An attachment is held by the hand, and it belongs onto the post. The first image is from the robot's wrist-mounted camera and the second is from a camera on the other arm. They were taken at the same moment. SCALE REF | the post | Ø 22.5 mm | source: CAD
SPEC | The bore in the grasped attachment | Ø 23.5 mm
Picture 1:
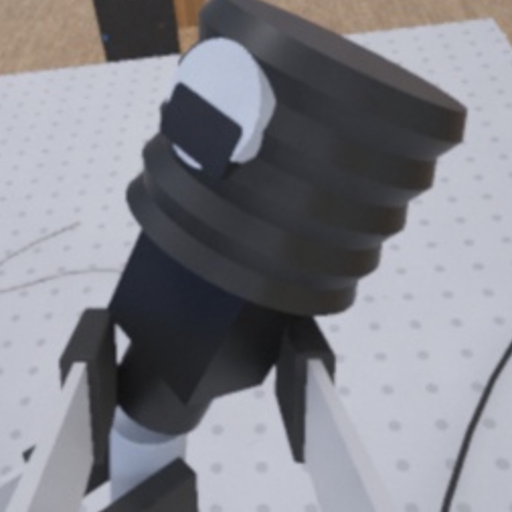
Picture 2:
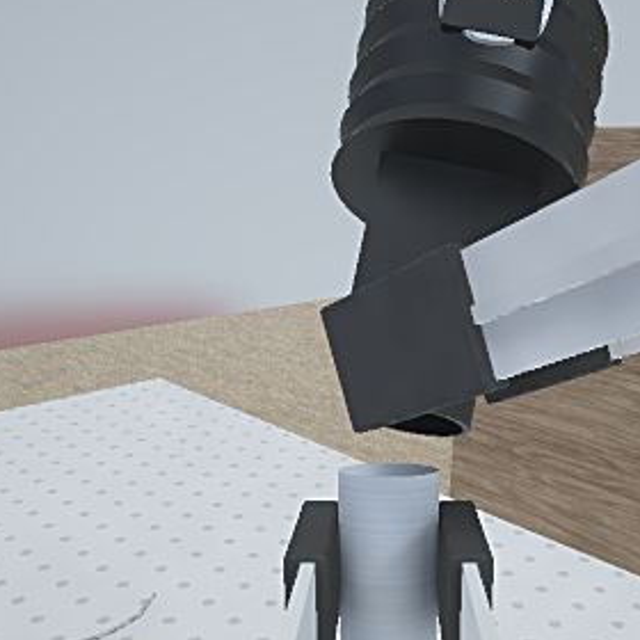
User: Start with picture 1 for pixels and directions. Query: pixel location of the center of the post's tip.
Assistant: [149, 415]
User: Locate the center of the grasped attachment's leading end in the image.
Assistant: [156, 398]
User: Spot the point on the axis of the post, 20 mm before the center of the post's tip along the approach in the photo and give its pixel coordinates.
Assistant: [151, 360]
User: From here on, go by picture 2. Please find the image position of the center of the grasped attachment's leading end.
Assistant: [410, 421]
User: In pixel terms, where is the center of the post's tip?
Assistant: [388, 469]
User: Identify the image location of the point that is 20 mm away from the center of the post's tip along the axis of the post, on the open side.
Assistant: [388, 379]
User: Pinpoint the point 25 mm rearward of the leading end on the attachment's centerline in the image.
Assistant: [431, 314]
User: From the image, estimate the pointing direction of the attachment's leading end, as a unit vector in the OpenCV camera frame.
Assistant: [-0.19, 0.97, -0.14]
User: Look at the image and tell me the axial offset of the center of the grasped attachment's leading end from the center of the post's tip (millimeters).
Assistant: 10.9
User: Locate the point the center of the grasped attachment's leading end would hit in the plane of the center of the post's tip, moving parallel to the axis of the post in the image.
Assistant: [410, 470]
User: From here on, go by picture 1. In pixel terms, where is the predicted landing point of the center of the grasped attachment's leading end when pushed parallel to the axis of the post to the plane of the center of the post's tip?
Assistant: [155, 427]
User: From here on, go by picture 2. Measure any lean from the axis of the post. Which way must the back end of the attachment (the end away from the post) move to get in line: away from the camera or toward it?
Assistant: Toward it
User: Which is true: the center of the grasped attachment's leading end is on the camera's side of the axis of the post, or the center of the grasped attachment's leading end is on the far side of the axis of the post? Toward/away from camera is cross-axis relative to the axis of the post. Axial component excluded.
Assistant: Camera's side
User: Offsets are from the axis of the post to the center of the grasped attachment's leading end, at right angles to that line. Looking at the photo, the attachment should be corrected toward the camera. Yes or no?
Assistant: No
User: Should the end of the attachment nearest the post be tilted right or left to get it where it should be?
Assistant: right
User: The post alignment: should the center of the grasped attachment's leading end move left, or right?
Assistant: Left
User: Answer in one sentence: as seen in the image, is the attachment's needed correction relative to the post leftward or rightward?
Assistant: Its needed correction is leftward.
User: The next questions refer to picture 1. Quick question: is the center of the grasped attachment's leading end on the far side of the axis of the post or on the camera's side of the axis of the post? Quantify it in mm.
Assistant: 4.7 mm to the camera's side
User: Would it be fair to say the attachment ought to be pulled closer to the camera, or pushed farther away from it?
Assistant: pushed
